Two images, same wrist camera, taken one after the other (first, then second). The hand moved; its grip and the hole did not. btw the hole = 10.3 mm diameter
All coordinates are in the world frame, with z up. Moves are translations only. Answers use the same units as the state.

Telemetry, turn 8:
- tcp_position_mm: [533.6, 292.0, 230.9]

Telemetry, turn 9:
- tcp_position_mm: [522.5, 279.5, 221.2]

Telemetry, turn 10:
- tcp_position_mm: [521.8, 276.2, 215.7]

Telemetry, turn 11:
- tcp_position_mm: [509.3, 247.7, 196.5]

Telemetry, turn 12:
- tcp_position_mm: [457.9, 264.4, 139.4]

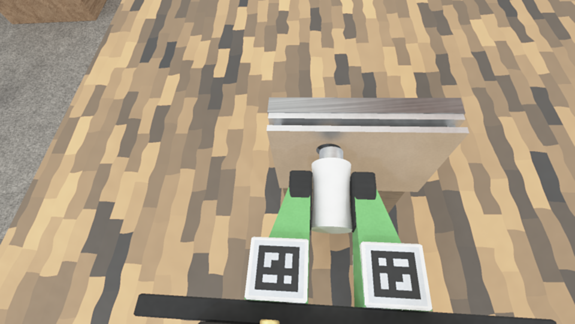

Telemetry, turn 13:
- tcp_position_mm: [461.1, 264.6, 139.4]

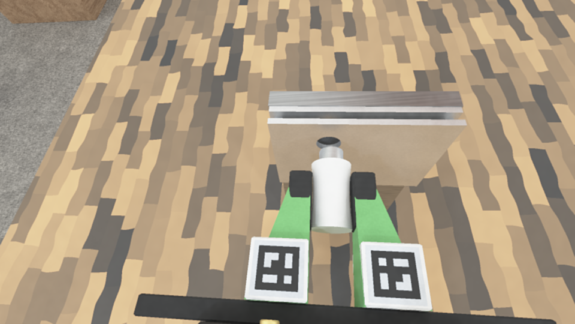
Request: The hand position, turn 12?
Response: [457.9, 264.4, 139.4]
